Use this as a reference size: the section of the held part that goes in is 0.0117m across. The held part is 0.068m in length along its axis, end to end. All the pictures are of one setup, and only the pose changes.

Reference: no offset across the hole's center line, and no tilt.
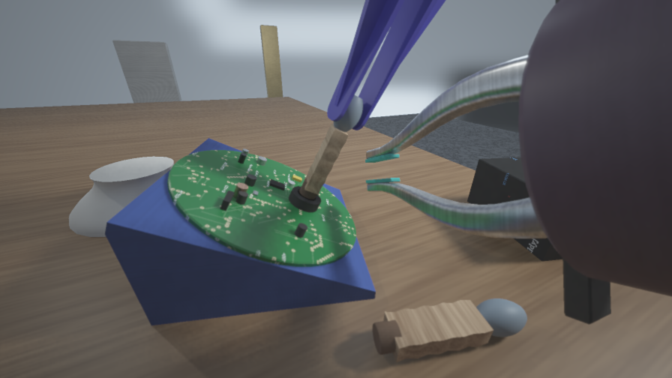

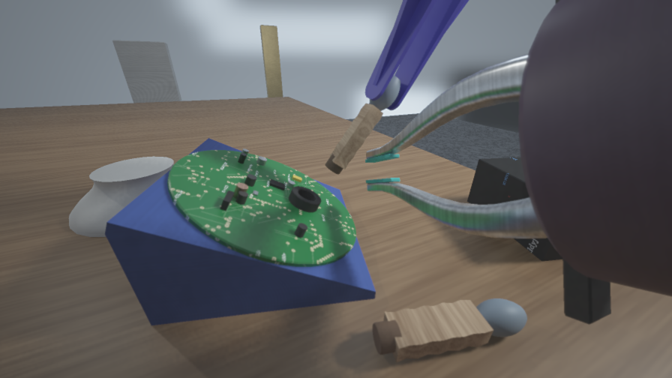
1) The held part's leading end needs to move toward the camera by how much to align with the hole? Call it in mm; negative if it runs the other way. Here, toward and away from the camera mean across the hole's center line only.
+8.8
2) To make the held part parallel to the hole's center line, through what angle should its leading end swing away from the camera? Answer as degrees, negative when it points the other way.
+6
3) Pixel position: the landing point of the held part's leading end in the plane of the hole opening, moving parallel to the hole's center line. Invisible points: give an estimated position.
(319, 194)

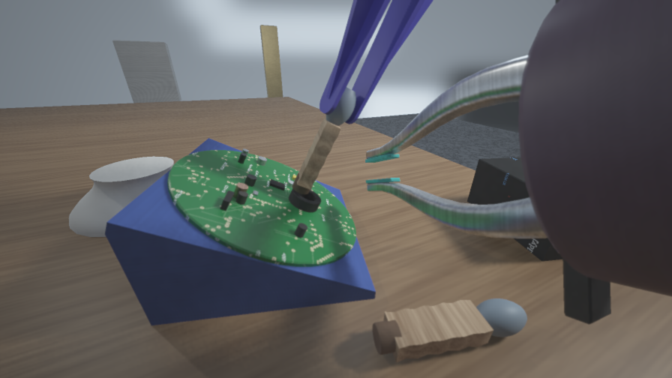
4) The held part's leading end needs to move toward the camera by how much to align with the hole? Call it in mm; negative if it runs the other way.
-1.6
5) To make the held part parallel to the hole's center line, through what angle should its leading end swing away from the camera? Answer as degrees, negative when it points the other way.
0
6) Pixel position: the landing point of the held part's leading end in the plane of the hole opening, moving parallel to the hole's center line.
(299, 191)

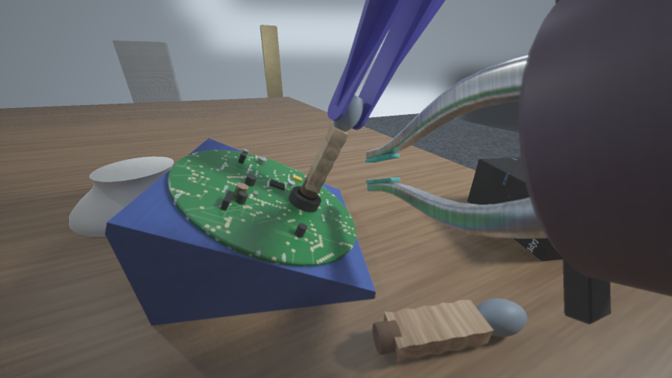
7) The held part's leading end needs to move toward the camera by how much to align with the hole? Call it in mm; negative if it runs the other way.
+2.0
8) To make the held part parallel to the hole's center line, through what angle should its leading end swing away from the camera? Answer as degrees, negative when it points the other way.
0
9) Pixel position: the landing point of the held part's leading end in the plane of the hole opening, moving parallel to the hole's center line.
(307, 193)

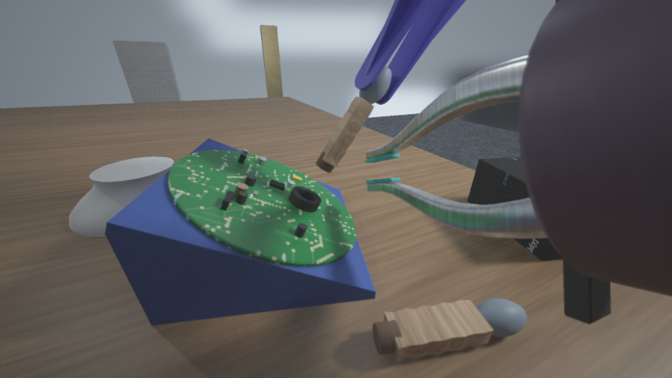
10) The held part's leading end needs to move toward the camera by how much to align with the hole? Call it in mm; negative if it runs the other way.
+1.3
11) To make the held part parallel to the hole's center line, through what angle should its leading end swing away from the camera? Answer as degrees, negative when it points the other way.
+4
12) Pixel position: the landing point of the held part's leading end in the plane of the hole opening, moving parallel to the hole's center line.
(309, 194)

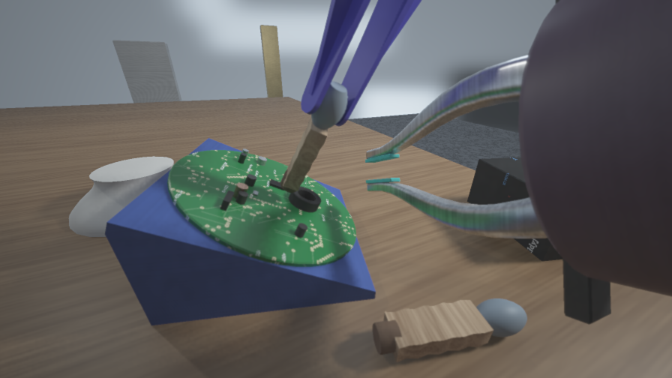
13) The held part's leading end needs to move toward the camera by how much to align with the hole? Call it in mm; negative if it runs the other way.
-8.8
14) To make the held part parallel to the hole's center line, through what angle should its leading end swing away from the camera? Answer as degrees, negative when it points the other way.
-20
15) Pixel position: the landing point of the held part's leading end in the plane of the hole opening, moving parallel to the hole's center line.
(286, 191)

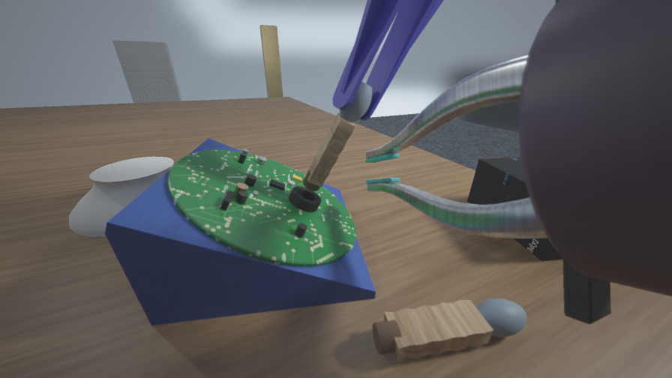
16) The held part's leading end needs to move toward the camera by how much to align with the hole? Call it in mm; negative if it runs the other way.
-2.9
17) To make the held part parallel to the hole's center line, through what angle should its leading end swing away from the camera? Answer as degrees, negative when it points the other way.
-5
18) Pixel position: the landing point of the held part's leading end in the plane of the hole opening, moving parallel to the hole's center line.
(305, 195)

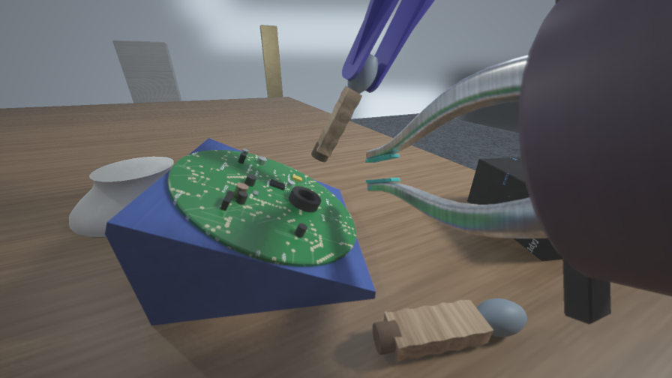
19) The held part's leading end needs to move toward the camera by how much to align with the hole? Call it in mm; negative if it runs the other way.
+10.7
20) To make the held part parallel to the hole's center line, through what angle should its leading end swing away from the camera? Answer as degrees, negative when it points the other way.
-2
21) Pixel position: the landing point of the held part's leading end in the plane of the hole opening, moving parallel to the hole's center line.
(304, 186)
